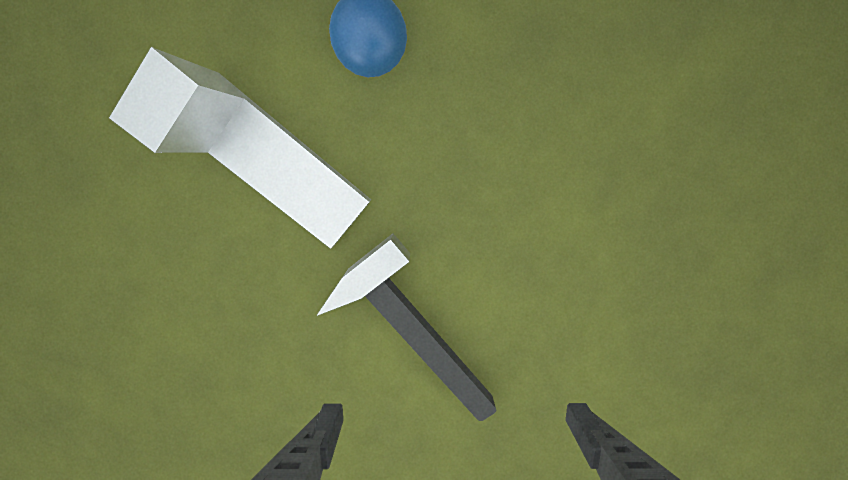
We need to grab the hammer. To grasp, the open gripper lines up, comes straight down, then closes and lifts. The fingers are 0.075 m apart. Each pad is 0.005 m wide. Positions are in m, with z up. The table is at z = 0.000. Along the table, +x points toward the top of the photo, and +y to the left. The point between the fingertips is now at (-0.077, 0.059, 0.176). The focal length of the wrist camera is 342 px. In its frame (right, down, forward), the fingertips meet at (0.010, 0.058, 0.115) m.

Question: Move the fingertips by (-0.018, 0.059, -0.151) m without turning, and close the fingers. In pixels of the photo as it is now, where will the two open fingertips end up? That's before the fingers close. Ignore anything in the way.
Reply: (313, 287) and (410, 287)

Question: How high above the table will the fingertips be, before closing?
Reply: 0.025 m

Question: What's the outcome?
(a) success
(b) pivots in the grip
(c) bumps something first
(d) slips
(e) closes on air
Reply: e

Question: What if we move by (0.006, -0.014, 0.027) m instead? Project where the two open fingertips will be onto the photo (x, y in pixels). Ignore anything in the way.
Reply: (373, 467) and (665, 467)

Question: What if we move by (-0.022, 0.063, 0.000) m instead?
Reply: (170, 465) and (381, 465)

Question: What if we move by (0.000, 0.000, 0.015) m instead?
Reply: (331, 449) and (585, 448)

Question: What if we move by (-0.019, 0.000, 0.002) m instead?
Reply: (345, 461) and (562, 460)
